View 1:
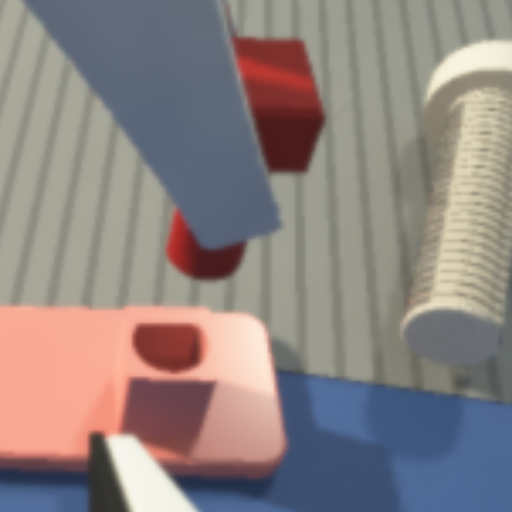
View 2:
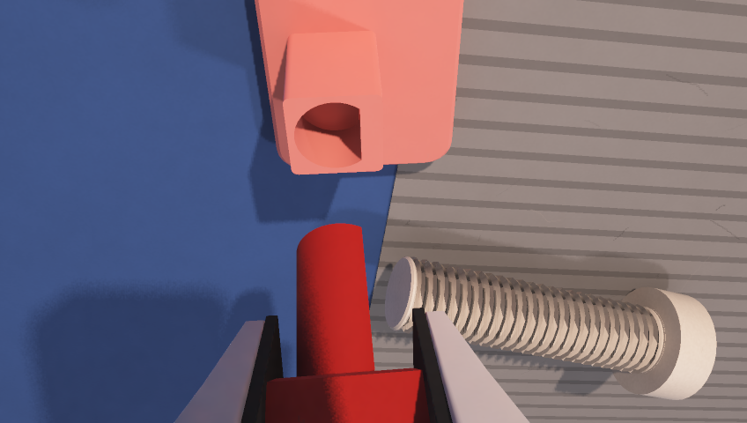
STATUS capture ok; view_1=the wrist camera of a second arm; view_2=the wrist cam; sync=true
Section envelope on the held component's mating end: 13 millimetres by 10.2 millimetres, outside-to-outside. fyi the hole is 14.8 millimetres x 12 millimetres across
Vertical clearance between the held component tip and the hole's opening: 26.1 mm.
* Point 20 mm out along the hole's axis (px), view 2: x=336, y=214
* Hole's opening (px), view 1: x=170, y=342
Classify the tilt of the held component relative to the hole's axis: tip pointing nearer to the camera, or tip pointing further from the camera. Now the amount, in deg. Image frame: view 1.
Nearer, 2 deg
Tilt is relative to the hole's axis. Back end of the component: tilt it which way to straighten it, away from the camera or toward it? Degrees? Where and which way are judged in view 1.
Toward the camera, 2°
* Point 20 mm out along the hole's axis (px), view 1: x=185, y=276
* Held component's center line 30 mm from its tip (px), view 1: x=239, y=117
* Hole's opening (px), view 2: x=335, y=136
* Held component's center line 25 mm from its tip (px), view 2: x=347, y=398
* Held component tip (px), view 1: x=204, y=253
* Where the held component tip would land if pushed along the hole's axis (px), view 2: x=336, y=146
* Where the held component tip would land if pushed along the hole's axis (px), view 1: x=182, y=342
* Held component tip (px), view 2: x=338, y=252
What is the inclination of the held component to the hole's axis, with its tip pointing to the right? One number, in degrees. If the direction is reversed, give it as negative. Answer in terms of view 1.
-1
